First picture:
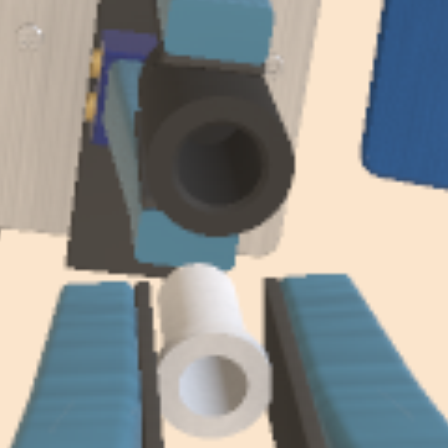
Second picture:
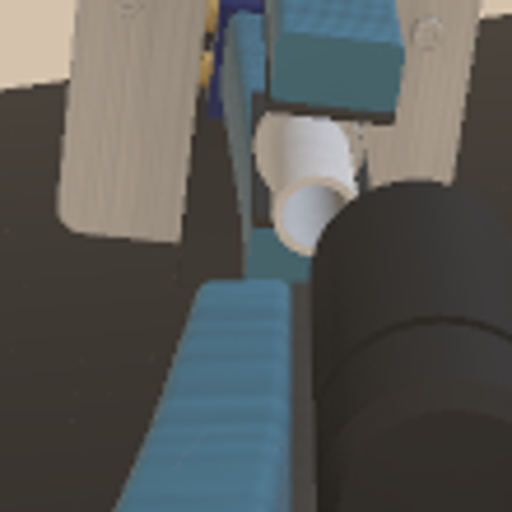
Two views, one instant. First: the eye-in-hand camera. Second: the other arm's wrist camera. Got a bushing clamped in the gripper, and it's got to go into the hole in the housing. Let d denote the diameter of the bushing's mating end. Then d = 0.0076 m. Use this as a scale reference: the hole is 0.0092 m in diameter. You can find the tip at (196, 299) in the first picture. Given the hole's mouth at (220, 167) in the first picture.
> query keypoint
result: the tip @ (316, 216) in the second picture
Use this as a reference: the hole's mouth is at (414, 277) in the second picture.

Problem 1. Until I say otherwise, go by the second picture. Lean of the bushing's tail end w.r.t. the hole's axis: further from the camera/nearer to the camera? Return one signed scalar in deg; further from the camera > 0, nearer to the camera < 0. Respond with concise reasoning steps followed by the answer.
Tip at (316, 216)
10 mm back along its center line: (311, 172)
If it were straight, that would be at (315, 174)
The difference has a component of 2.5 px nearer to the camera
At about 10.24 px/mm, that's 2.5 / 10.24 = 0.2 mm
Its tail end leans asin(0.2 / 10) = 1° that way, so its tip points further from the camera
Answer: -1
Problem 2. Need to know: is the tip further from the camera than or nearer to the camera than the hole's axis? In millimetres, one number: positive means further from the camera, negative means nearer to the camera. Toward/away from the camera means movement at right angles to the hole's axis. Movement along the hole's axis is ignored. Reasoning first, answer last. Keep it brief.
The second picture: tip at (316, 216), hole at (414, 277)
The first picture: tip at (196, 299), hole at (220, 167)
Let g be the gap along the axis, d the offset away from the second picture's camera, and s the offset to the right in the second picture
s ≈ -7.4 mm
In the second picture it looks 6.5 mm out along the axis: 0.41 g - 0.91 d - 0.06 s = 6.5
In the first picture it looks -5.2 mm across the axis (right is positive): -0.9 d + 0.43 s = -5.2
Solving: g = 19.7 mm, d = 2.2 mm
Answer: +2.2
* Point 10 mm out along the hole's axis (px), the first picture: (228, 199)
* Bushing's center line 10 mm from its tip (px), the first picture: (205, 347)
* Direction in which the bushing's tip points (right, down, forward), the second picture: [0.05, 0.34, -0.94]
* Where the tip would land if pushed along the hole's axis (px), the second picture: (320, 313)
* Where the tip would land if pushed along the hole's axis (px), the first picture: (185, 227)
